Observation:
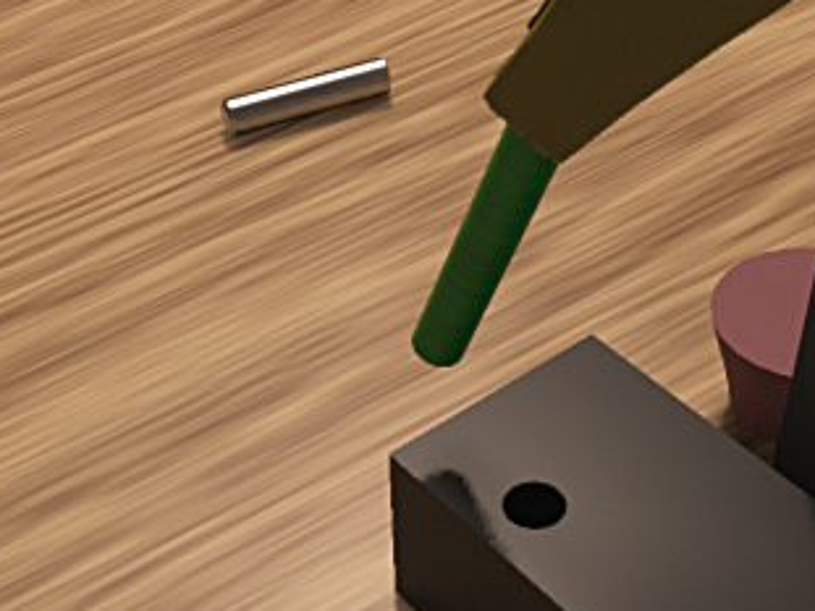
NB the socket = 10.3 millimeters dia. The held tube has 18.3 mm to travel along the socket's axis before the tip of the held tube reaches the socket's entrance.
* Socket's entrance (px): [534, 505]
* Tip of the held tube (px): [438, 344]
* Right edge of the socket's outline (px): [567, 505]
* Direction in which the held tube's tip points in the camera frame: [-0.24, 0.45, 0.86]
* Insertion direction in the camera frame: [0.05, 0.62, 0.78]
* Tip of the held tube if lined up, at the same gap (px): [539, 421]
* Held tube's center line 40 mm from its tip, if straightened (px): [435, 122]
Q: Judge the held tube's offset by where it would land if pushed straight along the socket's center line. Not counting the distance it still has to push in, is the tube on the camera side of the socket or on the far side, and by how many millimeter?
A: On the far side, 16.9 mm.
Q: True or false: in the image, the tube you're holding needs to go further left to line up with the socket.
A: False
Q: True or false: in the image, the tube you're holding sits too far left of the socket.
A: True
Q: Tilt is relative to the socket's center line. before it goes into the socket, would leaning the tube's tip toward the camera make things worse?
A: no
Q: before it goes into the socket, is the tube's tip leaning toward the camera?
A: no
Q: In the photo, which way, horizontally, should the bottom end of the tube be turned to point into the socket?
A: Right
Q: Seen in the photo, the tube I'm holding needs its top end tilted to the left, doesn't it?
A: Yes
